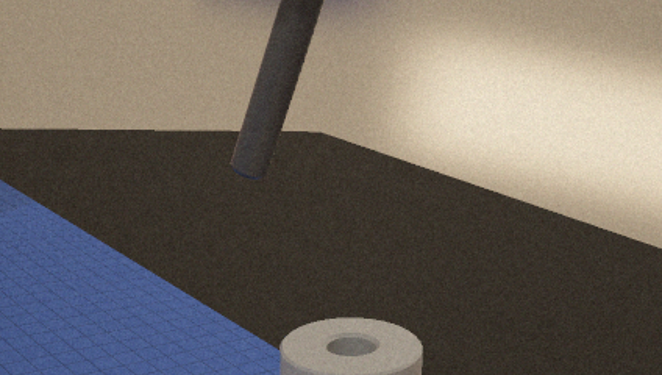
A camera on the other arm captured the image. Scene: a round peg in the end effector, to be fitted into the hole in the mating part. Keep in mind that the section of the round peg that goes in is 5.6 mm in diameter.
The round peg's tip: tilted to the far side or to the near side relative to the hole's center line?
far side
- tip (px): (247, 173)
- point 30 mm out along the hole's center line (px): (352, 147)
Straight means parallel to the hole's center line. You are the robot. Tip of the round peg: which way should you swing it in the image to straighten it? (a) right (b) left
a
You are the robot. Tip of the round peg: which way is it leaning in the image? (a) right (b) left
b
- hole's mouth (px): (351, 343)
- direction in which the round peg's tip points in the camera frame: [-0.34, 0.84, 0.43]
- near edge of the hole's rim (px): (352, 354)
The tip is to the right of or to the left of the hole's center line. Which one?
left
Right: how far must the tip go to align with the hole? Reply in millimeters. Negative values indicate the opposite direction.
15.1
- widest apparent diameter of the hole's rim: 50 px
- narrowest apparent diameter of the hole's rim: 21 px
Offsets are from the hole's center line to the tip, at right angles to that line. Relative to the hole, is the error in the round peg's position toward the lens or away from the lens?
Away from the lens
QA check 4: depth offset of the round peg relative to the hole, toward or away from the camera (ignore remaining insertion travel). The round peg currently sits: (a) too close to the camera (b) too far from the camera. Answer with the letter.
b
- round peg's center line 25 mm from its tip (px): (300, 7)
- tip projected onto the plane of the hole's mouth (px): (253, 329)
